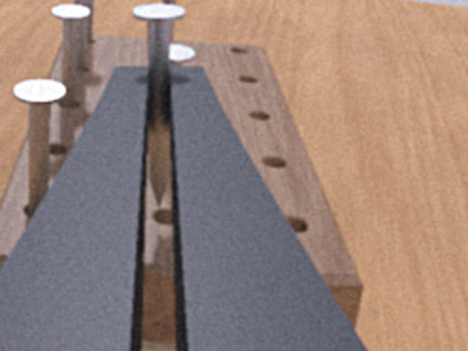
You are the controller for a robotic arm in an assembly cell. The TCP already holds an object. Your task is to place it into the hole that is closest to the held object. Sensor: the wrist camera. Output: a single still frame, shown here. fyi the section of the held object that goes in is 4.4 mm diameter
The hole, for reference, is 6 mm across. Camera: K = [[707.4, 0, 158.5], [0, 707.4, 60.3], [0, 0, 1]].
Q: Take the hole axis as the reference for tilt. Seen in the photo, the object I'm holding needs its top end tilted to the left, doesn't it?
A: No
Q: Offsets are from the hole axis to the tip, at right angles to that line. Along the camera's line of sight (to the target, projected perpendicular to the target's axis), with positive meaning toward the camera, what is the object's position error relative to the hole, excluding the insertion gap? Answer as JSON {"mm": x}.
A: {"mm": 2.0}
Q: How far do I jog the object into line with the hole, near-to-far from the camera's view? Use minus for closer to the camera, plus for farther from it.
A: +2.0 mm
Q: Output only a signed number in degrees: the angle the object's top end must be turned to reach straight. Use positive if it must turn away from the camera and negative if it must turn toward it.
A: -3
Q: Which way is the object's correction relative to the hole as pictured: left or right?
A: Right
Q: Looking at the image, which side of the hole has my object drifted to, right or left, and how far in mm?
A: Left, 1.9 mm
